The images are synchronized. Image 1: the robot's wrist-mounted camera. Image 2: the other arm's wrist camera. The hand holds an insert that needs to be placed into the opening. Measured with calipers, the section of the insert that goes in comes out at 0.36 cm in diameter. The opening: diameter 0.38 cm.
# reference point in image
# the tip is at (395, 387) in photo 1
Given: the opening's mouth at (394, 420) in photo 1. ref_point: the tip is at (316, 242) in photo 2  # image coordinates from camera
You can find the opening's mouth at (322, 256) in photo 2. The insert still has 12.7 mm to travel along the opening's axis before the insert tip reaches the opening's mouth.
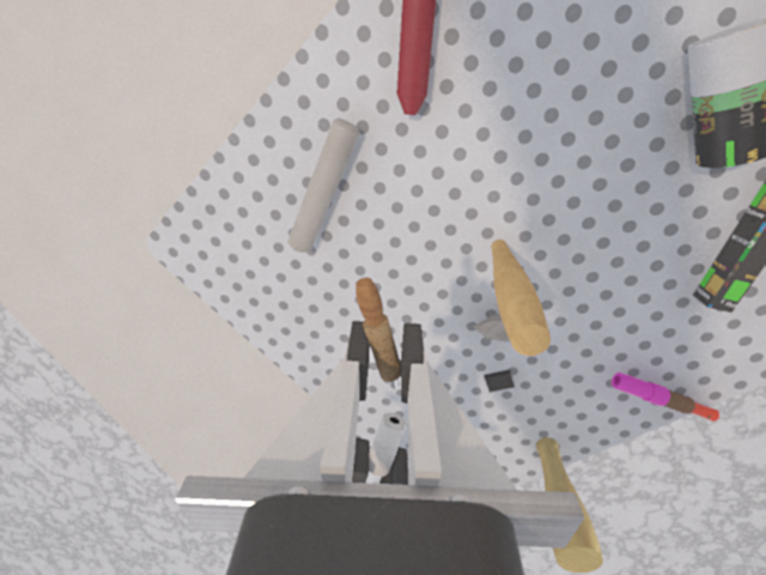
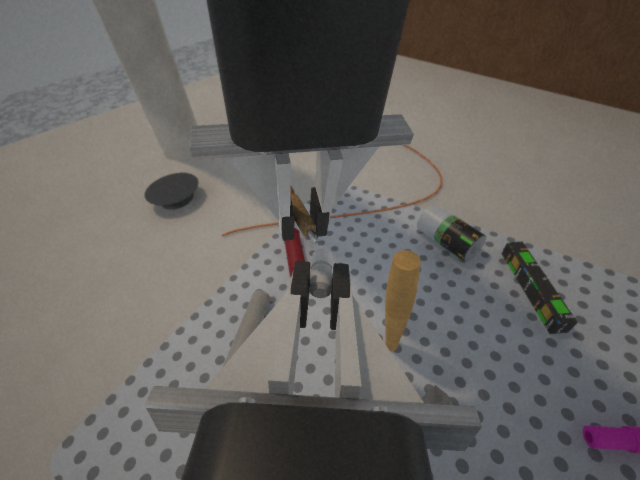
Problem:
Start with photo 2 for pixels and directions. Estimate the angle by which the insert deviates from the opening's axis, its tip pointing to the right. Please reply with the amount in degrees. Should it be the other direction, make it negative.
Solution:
+29
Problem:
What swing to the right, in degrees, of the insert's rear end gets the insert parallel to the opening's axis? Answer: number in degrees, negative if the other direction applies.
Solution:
+29
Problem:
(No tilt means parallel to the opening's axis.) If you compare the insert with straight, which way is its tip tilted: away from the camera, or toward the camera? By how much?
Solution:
Away from the camera, 16 degrees
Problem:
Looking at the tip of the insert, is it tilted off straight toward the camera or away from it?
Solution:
Away
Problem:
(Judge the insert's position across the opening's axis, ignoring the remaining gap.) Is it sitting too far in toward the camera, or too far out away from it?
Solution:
Too far out away from it
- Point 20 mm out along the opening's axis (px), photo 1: (411, 375)
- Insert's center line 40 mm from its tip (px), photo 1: (369, 300)
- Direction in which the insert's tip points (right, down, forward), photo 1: [0.22, 0.81, 0.54]
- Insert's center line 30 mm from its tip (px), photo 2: (293, 202)
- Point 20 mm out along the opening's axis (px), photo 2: (323, 231)
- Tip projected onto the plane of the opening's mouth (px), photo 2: (315, 258)
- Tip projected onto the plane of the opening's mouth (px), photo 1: (385, 415)
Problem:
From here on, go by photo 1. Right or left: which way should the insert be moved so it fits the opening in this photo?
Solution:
right
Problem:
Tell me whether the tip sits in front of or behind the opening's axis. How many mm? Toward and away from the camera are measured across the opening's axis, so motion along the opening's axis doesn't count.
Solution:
Behind, 0.5 mm
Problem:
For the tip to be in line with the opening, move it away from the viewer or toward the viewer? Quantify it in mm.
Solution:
Toward, 0.5 mm
